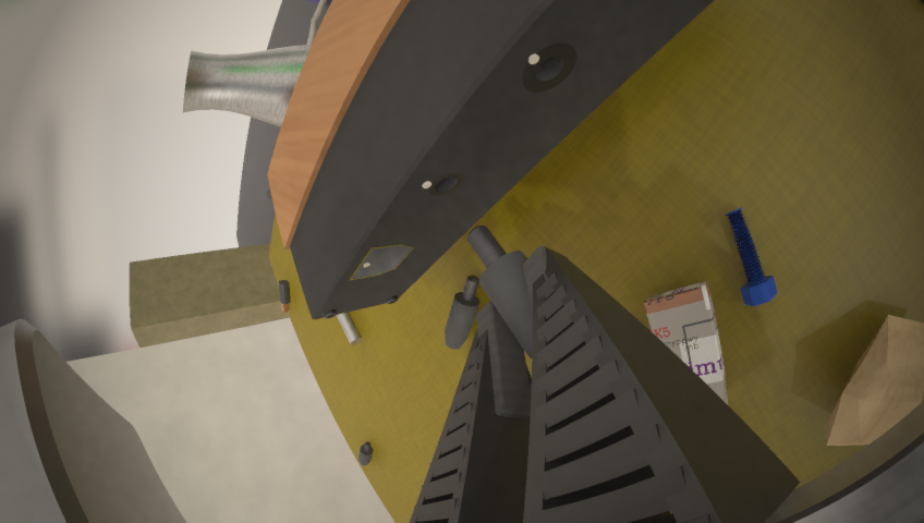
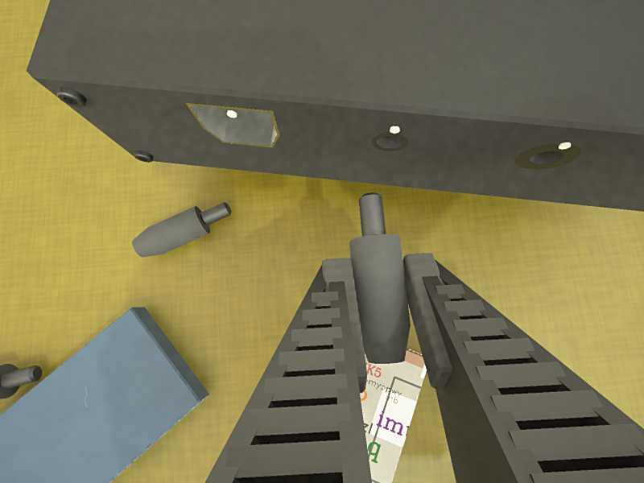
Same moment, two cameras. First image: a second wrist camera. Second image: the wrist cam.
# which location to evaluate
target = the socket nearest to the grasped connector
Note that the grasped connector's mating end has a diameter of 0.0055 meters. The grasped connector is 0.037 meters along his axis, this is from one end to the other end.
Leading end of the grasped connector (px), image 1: (475, 231)
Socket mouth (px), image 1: (445, 184)
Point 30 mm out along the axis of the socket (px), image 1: (508, 302)
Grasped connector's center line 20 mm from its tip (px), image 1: (524, 301)
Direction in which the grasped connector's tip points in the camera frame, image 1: [-0.50, -0.76, 0.42]
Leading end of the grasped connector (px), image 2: (370, 195)
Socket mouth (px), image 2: (389, 142)
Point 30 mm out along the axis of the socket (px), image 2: (379, 273)
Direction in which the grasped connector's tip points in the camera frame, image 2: [-0.06, -0.97, 0.24]
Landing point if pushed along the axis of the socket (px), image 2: (374, 151)
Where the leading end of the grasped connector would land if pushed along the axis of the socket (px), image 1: (454, 192)
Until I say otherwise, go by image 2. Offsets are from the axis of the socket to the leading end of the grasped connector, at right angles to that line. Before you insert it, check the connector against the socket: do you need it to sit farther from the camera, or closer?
Closer
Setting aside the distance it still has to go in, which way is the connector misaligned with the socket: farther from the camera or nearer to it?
Farther
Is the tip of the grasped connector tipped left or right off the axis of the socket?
Left
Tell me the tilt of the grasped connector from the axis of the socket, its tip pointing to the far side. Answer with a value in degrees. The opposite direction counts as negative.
+1
